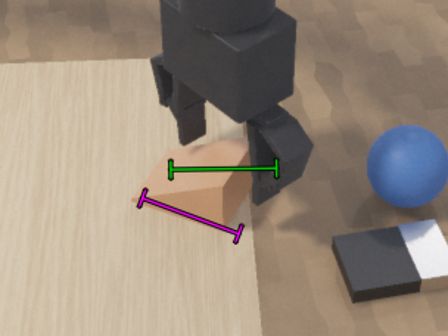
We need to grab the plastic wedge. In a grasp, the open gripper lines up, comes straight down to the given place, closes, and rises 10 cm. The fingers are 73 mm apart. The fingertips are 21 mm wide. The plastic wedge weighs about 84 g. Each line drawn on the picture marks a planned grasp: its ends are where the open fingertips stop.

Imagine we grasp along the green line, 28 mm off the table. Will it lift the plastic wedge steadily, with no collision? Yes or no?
No
